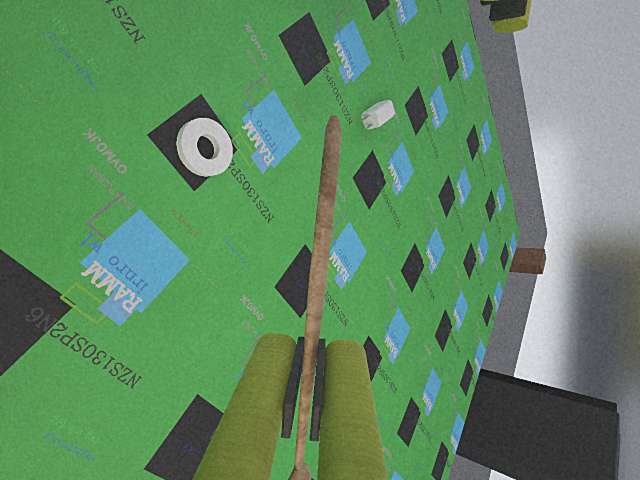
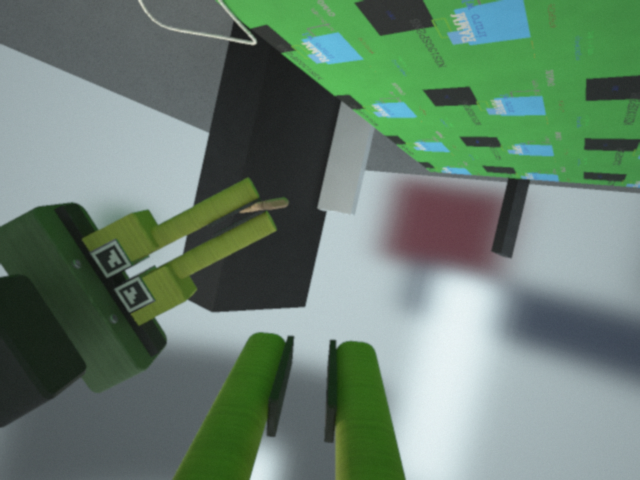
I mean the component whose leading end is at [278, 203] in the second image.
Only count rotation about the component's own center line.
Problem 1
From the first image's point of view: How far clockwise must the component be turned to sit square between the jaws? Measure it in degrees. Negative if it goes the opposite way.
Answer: 19

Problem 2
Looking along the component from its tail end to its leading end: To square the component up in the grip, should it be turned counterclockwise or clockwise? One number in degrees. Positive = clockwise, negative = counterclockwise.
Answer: 19
